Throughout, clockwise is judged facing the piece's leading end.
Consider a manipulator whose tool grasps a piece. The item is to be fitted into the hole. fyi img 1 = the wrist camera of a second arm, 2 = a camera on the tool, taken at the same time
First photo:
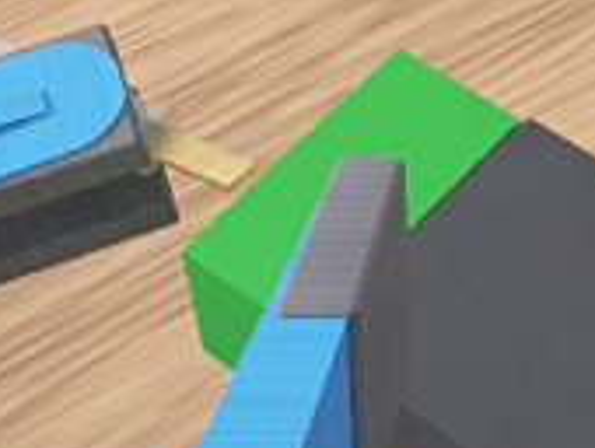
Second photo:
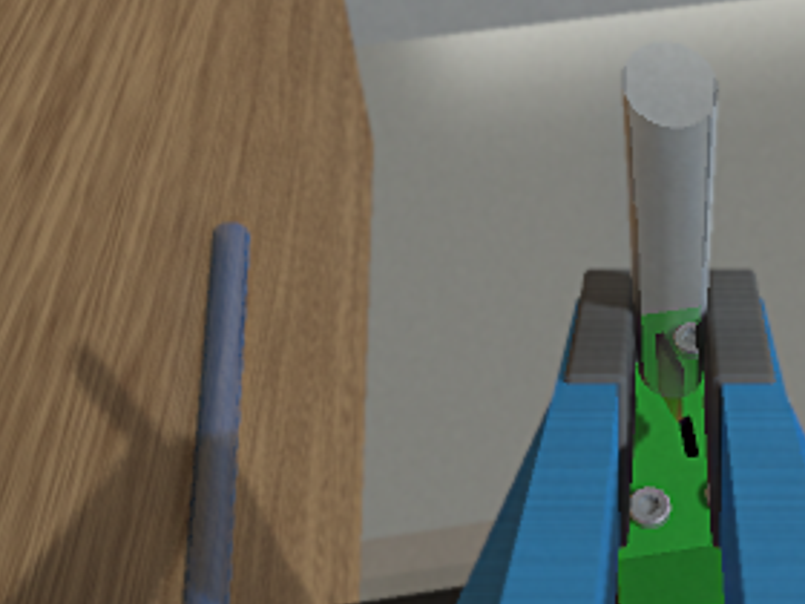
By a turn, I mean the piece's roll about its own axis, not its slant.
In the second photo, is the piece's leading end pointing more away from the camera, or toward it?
away
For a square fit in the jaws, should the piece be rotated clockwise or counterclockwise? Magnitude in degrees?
27° counterclockwise
